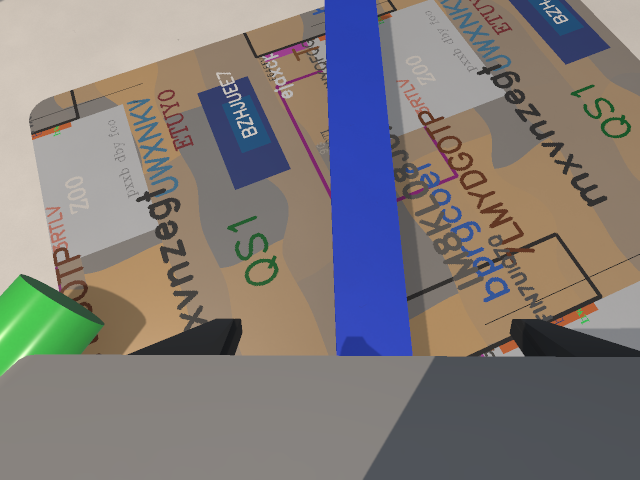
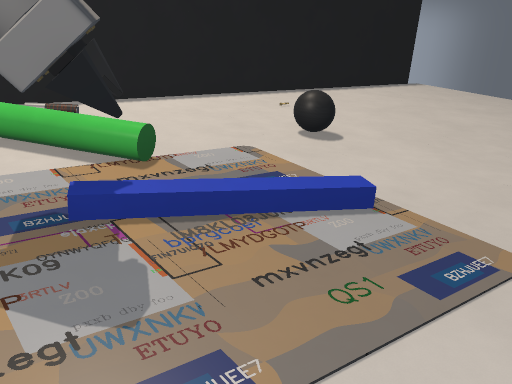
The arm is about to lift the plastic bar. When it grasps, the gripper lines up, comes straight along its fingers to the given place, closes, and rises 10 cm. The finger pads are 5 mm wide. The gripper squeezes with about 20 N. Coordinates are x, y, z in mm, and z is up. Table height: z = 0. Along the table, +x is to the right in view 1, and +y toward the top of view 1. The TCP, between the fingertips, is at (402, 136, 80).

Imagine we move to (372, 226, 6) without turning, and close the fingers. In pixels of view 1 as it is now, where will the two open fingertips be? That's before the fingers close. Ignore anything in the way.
(226, 177) and (360, 175)

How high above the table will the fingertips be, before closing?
6 mm

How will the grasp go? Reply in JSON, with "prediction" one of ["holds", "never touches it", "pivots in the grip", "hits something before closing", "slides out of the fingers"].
{"prediction": "hits something before closing"}

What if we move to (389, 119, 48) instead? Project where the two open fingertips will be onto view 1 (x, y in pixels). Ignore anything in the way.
(218, 399) and (436, 401)

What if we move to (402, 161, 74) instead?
(252, 244) and (486, 243)

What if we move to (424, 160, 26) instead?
(330, 291) and (503, 291)
